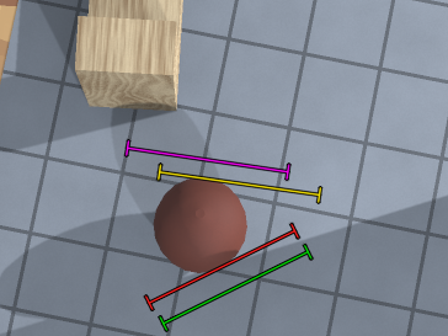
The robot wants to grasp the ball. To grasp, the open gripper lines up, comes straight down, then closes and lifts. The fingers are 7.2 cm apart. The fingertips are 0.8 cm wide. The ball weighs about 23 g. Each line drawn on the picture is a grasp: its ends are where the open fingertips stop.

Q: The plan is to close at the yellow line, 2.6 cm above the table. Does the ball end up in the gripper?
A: No.
